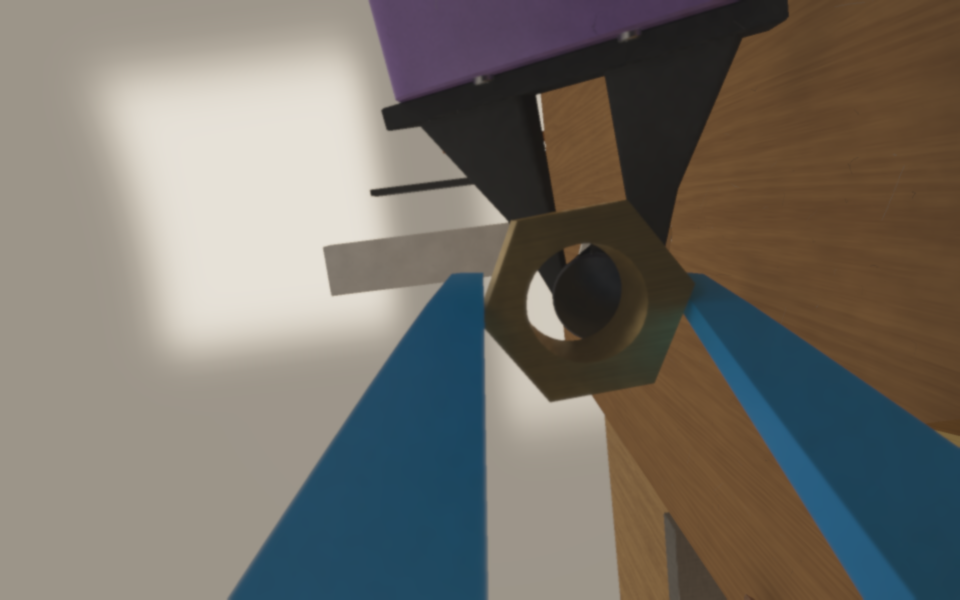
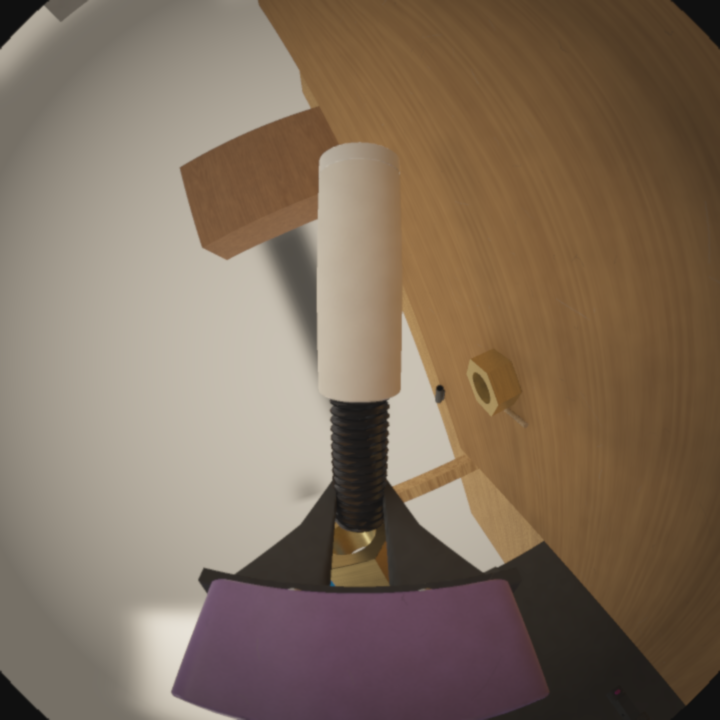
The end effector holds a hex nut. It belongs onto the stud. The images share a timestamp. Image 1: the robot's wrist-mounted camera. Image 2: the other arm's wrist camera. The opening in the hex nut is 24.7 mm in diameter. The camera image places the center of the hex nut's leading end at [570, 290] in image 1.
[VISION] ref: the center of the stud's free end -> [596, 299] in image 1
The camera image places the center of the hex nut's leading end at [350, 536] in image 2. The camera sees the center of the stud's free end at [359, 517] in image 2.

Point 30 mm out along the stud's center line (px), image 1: [574, 332]
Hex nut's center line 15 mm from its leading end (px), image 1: [582, 300]
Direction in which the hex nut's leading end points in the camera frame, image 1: [0.00, -0.15, 0.99]
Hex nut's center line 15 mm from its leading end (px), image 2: [362, 556]
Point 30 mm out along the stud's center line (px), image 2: [359, 559]
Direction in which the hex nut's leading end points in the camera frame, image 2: [-0.36, -0.93, -0.13]
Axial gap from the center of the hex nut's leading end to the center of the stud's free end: 8 mm
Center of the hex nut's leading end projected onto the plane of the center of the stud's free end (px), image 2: [350, 523]
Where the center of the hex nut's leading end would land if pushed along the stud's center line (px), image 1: [576, 284]

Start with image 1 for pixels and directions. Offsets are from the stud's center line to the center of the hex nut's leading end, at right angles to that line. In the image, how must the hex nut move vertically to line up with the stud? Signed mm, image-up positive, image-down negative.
-4 mm

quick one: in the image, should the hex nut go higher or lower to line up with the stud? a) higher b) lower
b

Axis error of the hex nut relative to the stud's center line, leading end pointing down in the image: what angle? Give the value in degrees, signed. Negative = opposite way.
+5

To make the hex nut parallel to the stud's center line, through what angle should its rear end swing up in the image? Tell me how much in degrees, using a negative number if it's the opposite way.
-5

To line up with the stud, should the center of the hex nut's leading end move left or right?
Right

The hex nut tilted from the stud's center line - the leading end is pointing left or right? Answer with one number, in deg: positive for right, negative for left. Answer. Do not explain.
-20
